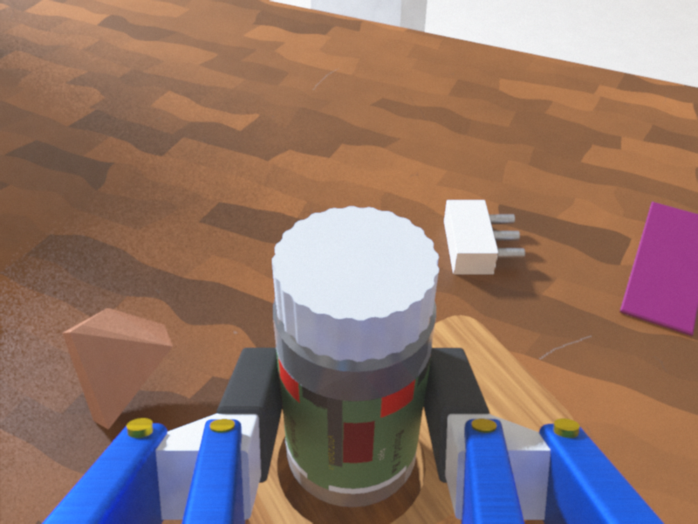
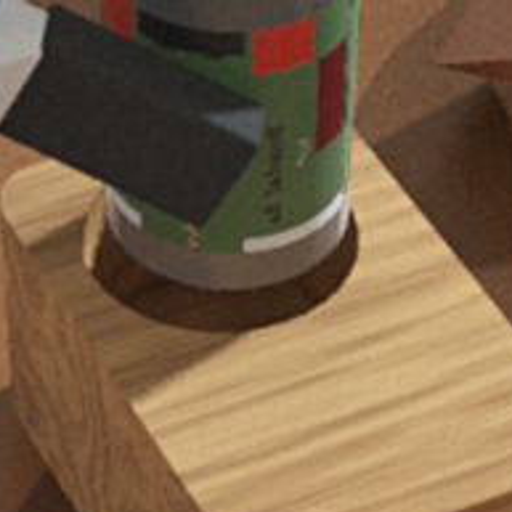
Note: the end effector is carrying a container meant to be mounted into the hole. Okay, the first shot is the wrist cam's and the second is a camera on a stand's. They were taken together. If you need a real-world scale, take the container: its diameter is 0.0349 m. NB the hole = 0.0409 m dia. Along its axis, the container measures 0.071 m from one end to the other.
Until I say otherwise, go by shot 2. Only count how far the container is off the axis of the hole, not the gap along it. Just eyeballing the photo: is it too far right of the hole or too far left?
It's too far right.
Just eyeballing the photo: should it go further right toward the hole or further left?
It should go further left.
